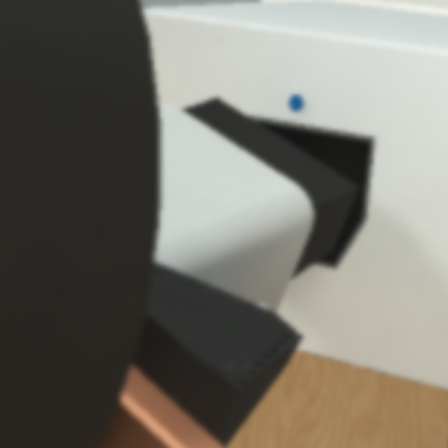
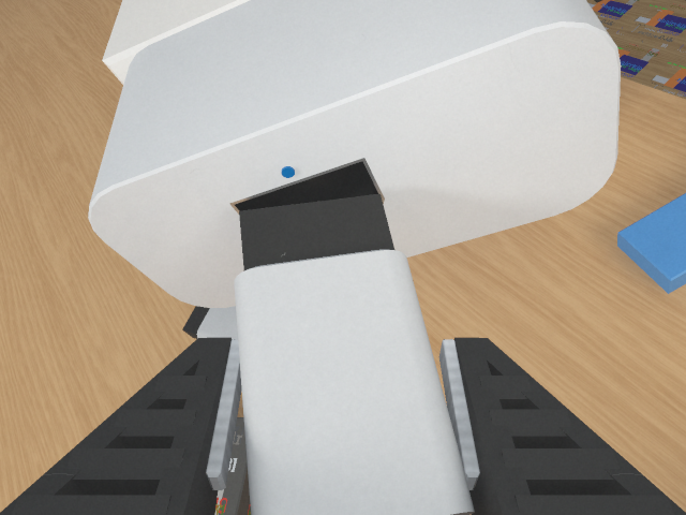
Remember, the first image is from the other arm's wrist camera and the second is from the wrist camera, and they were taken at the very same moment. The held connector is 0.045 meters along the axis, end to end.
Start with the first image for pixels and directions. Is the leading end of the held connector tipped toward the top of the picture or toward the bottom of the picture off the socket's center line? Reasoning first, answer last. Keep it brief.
Leading end at (267, 194)
20 mm back along its center line: (164, 236)
If it were straight, that would be at (157, 212)
The difference has a component of 24.7 px toward the bottom of the picture
At about 9.09 px/mm, that's 24.7 / 9.09 = 2.7 mm
Its tail end leans asin(2.7 / 20) = 8° that way, so its leading end points toward the top of the picture
Final answer: up

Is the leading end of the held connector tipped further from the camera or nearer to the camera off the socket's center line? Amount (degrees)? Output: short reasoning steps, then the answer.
If it were straight, the held connector would be seen about 38° from end-on
It's seen about 38° from end-on
Its tail end leans 38 - 38 = 0°
Final answer: 0°

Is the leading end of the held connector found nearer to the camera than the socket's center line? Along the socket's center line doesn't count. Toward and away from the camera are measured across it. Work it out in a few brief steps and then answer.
The first image: leading end at (267, 194), socket at (289, 190)
The second image: leading end at (311, 229), socket at (315, 213)
Let g be the gap along the axis, d the offset away from the first image's camera, and s the offset downward in the first image
s ≈ 0.0 mm
In the first image it looks 2.5 mm out along the axis: 0.6 g + 0.8 d = 2.5
In the second image it looks -0.8 mm across the axis (right is positive): -0.78 d + 0.62 s = -0.8
Solving: g = 2.8 mm, d = 1.0 mm
Final answer: no

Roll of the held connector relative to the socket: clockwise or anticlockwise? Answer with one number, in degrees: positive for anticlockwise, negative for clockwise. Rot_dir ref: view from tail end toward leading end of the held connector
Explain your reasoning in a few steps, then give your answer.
Across its leading end, its midline runs from (199, 149) to (337, 240)
Matched to the socket, that would run from (194, 180) to (344, 208)
So it's rolled about 22° clockwise
Final answer: -22
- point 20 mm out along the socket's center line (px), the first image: (180, 208)
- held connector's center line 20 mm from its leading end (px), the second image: (331, 344)
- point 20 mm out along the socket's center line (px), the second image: (321, 319)
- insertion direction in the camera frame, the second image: [-0.07, -0.80, 0.60]
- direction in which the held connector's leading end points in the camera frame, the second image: [-0.17, -0.84, 0.51]
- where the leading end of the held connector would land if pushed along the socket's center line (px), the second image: (311, 215)
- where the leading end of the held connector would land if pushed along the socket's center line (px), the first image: (282, 191)

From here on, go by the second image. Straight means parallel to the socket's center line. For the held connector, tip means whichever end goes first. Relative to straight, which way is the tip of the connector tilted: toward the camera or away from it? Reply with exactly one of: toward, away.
toward

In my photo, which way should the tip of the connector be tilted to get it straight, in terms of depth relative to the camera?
Away from the camera
